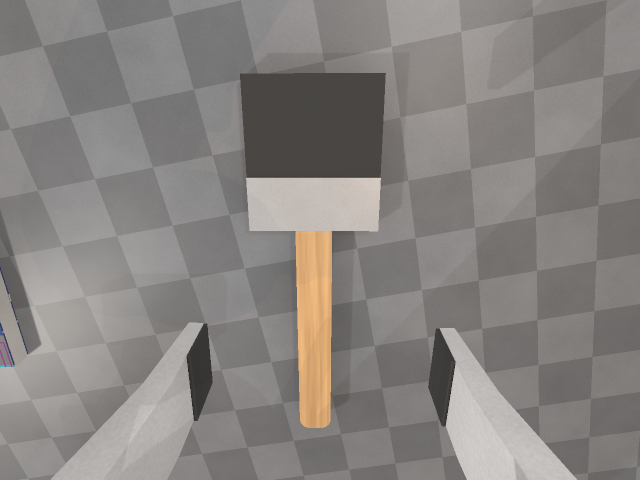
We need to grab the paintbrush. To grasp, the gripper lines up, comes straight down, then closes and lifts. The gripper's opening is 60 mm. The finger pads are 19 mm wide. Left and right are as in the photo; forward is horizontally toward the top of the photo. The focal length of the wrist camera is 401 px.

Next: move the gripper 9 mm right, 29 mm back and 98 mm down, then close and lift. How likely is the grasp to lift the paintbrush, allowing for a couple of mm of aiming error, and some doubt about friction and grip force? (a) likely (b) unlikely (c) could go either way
a
